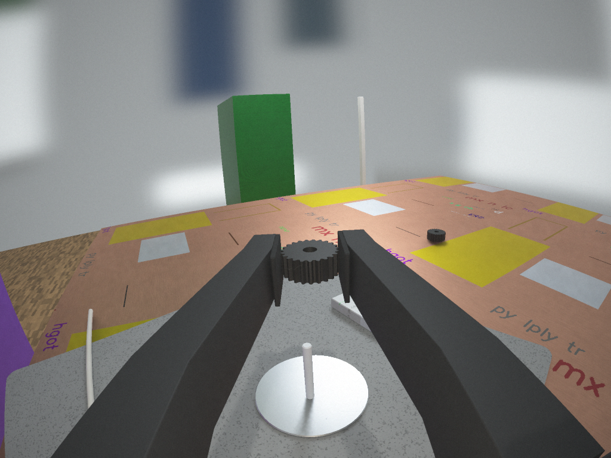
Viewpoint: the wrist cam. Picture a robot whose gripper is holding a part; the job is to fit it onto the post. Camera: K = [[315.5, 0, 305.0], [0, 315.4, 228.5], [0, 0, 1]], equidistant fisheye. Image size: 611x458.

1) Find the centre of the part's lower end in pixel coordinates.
(310, 270)
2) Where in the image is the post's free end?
(306, 345)
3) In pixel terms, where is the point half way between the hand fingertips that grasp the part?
(309, 254)
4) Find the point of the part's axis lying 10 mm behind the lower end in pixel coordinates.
(309, 250)
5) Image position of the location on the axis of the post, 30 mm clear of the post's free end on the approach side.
(303, 296)
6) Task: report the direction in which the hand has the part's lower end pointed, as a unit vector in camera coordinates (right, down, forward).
[0.05, 0.95, 0.31]
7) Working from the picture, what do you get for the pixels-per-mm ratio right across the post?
1.9
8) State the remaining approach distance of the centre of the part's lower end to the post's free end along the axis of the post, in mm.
44.1 mm
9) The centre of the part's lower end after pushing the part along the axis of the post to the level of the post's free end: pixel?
(314, 346)
